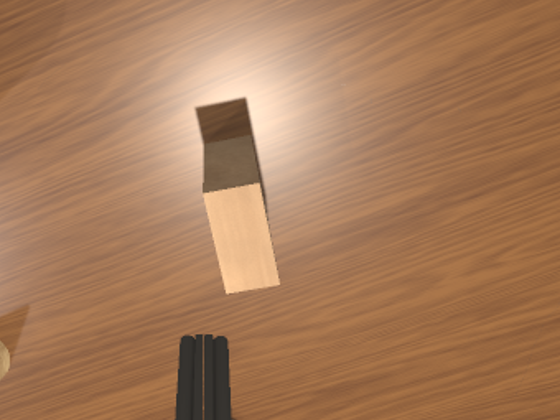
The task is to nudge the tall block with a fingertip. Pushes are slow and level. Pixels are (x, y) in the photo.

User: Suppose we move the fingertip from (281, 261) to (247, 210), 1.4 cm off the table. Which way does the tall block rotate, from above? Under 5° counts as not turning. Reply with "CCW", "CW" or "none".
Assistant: none
